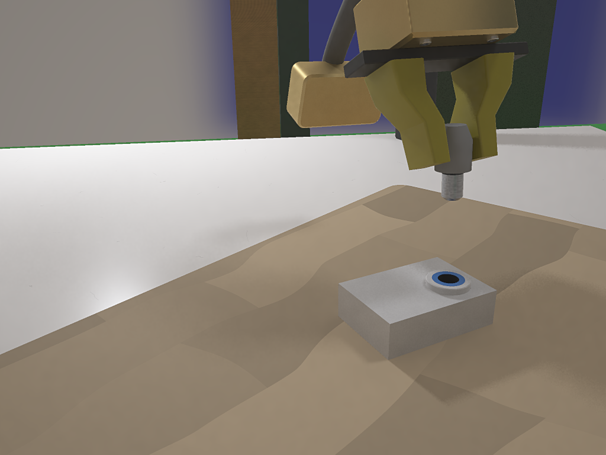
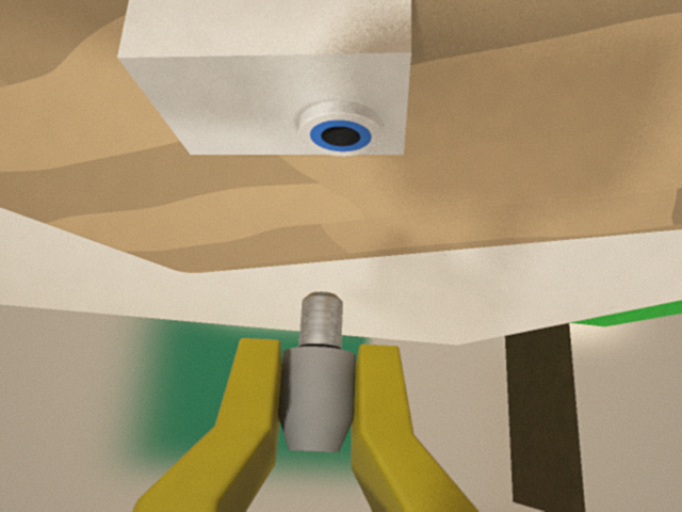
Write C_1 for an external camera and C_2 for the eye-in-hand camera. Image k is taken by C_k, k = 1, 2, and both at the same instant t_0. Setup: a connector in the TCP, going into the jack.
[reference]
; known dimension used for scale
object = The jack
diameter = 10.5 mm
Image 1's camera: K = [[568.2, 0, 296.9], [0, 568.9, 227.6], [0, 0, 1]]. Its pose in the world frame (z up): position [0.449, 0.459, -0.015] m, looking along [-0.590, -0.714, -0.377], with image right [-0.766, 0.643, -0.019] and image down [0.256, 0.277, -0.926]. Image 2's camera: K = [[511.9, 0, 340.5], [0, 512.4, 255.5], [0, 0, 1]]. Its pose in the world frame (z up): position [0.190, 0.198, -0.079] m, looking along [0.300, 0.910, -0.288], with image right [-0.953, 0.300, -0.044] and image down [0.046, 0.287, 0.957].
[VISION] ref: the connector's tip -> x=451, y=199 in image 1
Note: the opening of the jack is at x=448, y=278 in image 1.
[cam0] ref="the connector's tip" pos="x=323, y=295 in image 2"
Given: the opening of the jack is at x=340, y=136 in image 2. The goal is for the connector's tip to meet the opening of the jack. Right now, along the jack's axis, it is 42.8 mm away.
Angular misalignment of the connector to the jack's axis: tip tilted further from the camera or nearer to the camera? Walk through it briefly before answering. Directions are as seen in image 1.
If it were straight, the connector would be seen about 71° from end-on
It's seen about 75° from end-on
Its back end leans 75 - 71 = 4° further from the camera, so its tip points nearer to the camera
So: nearer
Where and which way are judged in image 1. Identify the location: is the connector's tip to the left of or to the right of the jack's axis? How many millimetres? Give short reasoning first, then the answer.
Tip at x=451, y=199, jack at x=448, y=278
Gap along the axis ≈ 42.8 mm
Pushed straight in, it lands at x=444, y=279
Its miss has a component of 3.4 px to the left
Scale that way ≈ 2.07 px/mm
Offset = 3.4 / 2.07 = 1.6 mm
So: left, 1.6 mm
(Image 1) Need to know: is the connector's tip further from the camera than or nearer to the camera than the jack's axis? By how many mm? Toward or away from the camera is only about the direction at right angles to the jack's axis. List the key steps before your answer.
Image 1: tip at x=451, y=199, jack at x=448, y=278
Image 2: tip at x=323, y=295, jack at x=340, y=136
Let g be the gap along the axis, d the offset away from image 1's camera, and s the offset to the right in image 1
s ≈ -1.6 mm
In image 1 it looks 37.5 mm out along the axis: 0.89 g + 0.45 d = 37.5
In image 2 it looks 37.3 mm out along the axis: 0.87 g - 0.4 d + 0.3 s = 37.3
Solving: g = 42.8 mm, d = -1.3 mm
So: nearer, 1.3 mm
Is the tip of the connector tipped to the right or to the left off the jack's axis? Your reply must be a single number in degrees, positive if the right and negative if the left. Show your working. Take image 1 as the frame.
Tip at x=451, y=199
30 mm back along its center line: x=453, y=135
If it were straight, that would be at x=457, y=136
The difference has a component of 3.7 px to the left
At about 2.28 px/mm, that's 3.7 / 2.28 = 1.6 mm
Its back end leans asin(1.6 / 30) = 3° that way, so its tip points to the right
So: +3
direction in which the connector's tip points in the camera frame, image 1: [0.05, 0.95, 0.30]
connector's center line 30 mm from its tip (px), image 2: x=315, y=427
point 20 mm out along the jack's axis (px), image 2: x=337, y=207
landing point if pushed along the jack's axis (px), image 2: x=331, y=136
